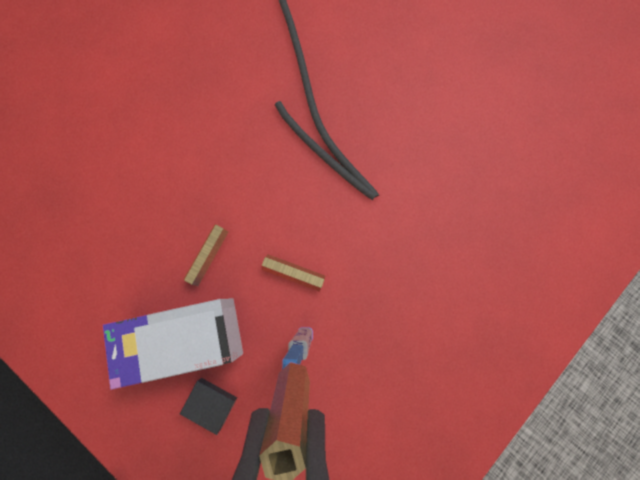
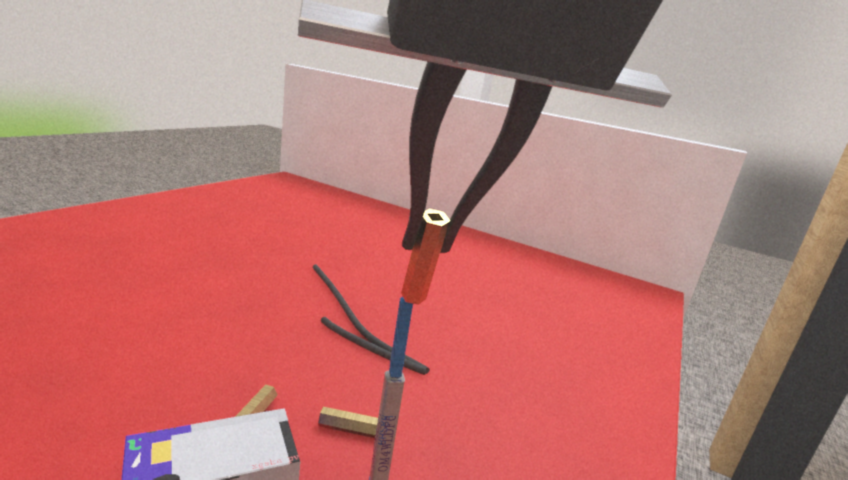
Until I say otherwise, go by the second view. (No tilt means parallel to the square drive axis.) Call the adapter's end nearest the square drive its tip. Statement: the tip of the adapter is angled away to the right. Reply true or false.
false
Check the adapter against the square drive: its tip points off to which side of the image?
Left
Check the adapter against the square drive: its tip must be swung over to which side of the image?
Right
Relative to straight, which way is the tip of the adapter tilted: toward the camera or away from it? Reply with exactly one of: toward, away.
away
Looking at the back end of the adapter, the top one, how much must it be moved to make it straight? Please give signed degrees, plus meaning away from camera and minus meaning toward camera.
+14°
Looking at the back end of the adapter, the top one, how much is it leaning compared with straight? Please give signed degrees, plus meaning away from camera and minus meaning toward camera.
-14°
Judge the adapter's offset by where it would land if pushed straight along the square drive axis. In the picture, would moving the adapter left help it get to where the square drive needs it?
Yes
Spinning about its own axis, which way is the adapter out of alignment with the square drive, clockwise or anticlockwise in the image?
It's out anticlockwise.
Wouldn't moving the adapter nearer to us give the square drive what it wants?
No
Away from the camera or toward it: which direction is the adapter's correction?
Away from the camera.
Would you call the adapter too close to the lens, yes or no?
Yes
